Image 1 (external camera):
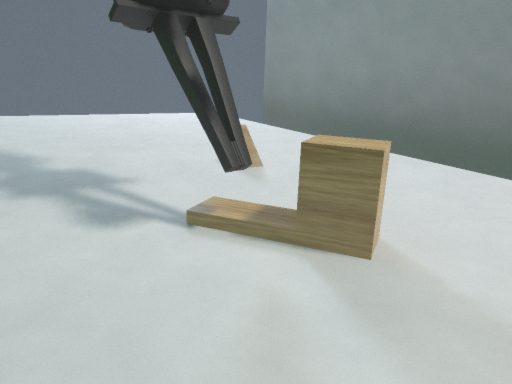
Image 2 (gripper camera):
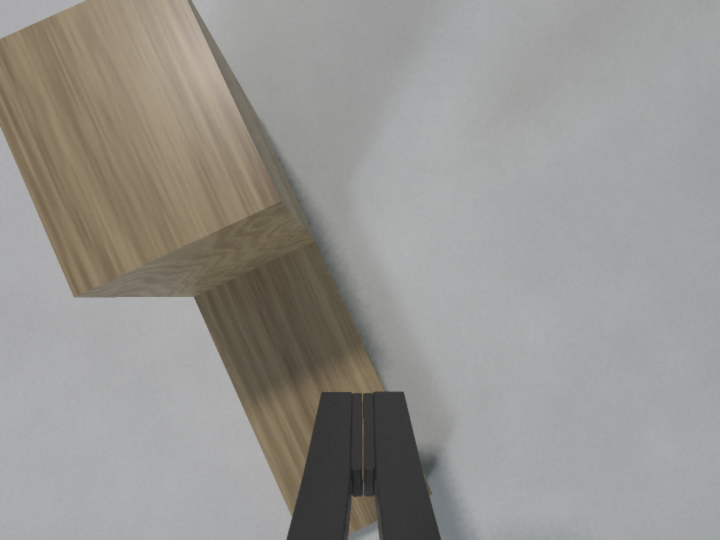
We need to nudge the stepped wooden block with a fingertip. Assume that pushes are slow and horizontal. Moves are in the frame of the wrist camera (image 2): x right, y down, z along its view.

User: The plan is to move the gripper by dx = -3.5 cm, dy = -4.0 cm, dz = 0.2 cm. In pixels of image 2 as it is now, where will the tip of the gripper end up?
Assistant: [212, 231]

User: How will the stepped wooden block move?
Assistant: It slides along with almost no turn.
